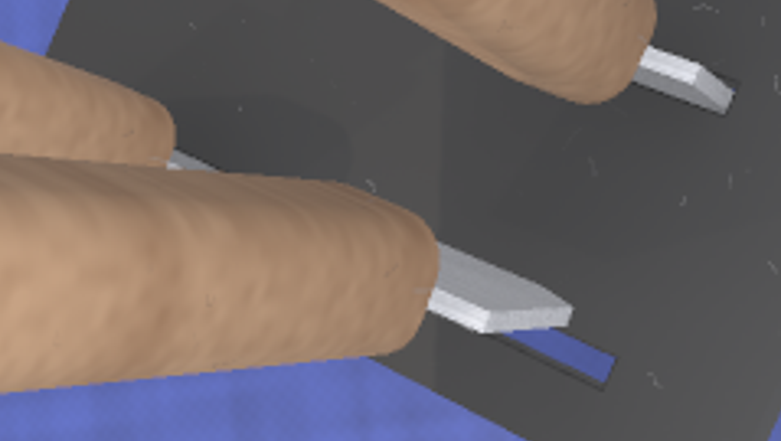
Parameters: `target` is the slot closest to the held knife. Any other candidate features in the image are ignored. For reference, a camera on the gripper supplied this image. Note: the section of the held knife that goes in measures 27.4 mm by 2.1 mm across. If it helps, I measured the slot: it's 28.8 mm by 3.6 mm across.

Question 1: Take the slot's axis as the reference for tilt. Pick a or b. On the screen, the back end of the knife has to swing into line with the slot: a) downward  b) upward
b
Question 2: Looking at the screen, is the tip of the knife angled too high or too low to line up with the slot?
Too high
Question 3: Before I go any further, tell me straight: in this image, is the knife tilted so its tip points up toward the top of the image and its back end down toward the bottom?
Yes
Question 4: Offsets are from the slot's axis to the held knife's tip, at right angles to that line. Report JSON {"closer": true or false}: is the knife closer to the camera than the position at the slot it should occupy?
{"closer": false}
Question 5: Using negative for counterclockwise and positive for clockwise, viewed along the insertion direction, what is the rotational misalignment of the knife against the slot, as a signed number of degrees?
-2°
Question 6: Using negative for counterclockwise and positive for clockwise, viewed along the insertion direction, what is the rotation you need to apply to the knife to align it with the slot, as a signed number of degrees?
+2°
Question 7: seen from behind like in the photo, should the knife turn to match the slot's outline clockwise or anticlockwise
clockwise
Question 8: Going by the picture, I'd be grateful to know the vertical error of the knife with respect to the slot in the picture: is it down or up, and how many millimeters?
Up, 5 mm
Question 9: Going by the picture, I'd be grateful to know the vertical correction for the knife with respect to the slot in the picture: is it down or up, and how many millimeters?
Down, 5 mm
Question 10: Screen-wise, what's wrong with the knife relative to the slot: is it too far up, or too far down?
It's too far up on the screen.
